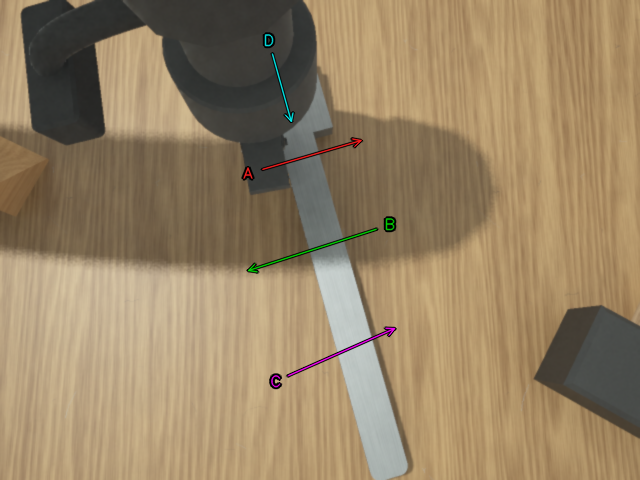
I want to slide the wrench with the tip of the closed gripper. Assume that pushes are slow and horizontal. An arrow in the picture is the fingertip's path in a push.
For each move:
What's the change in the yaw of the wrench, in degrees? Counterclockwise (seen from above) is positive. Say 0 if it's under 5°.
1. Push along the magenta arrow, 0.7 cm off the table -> 19
